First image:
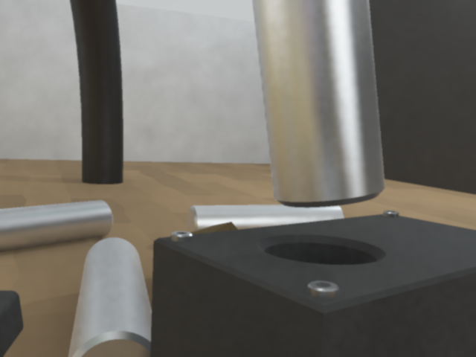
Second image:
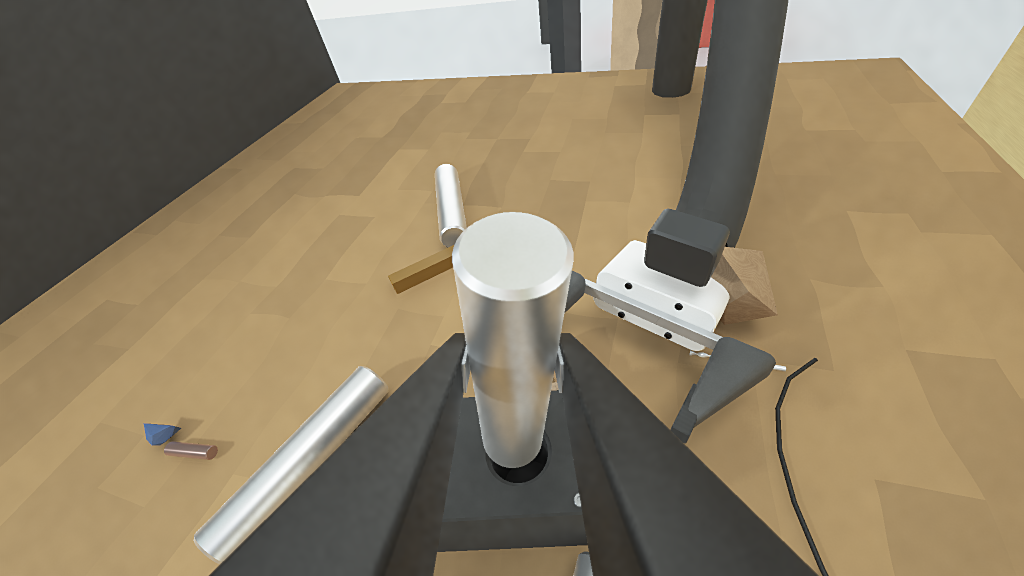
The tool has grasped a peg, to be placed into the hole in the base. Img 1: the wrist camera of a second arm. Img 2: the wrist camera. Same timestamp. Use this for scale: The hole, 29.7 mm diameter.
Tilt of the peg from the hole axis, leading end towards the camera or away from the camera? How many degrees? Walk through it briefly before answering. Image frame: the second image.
If it were straight, the peg would be seen about 25° from end-on
It's seen about 19° from end-on
Its upper end leans 25 - 19 = 6° towards the camera, so its leading end points away from the camera
Answer: away, 6°

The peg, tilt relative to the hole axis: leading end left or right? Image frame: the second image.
left

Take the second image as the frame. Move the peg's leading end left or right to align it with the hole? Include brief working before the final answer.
Leading end at [512, 437], hole at [518, 450]
Gap along the axis ≈ 13.3 mm
Pushed straight in, it lands at [515, 448]
Its miss has a component of 1.8 px left
Scale that way ≈ 2.0 px/mm
Offset = 1.8 / 2.0 = 0.9 mm
Answer: right

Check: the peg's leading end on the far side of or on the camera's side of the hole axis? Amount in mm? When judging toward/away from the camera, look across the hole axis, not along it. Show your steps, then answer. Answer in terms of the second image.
The second image: leading end at [512, 437], hole at [518, 450]
The first image: leading end at [329, 198], hole at [320, 247]
Let g be the gap along the axis, d the offset away from the second image's camera, and s the offset to the right in the second image
s ≈ -0.9 mm
In the second image it looks 6.4 mm out along the axis: 0.39 g + 0.92 d = 6.4
In the first image it looks 13.0 mm out along the axis: 0.98 g - 0.1 d - 0.2 s = 13.0
Solving: g = 13.2 mm, d = 1.4 mm
Answer: far side, 1.4 mm
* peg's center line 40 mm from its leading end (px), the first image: [313, 43]
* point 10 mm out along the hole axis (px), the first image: [322, 210]
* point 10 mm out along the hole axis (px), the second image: [515, 442]
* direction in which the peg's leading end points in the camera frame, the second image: [0.00, 0.63, 0.78]
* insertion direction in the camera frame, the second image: [0.13, 0.69, 0.71]
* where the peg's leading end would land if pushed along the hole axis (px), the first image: [325, 248]
